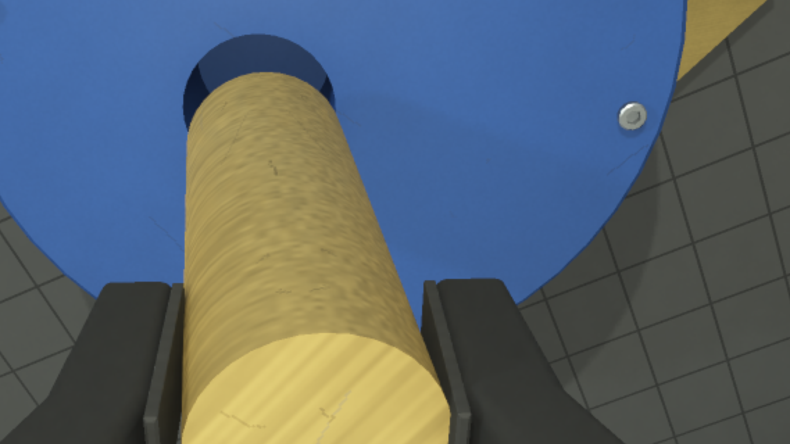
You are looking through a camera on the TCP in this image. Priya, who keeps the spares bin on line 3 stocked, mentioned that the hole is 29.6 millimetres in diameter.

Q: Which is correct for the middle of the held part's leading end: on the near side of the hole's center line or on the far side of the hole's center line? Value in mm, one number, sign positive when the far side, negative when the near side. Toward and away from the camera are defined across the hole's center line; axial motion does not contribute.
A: 3.5

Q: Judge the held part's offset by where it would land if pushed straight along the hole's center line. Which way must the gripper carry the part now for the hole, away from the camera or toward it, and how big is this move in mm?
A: Toward the camera, 3.5 mm.

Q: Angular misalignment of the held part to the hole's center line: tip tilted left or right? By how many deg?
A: 5° left

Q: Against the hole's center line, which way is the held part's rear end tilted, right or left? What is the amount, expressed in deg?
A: 5° right
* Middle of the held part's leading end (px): (265, 148)
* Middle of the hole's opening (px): (259, 109)
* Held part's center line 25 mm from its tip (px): (275, 204)
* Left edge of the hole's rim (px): (182, 103)
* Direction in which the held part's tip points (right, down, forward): [-0.11, -0.47, 0.88]
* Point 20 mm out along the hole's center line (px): (256, 147)
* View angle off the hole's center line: 19°
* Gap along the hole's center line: 11.2 mm
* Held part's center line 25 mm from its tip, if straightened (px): (262, 204)
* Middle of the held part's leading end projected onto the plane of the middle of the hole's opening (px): (266, 127)
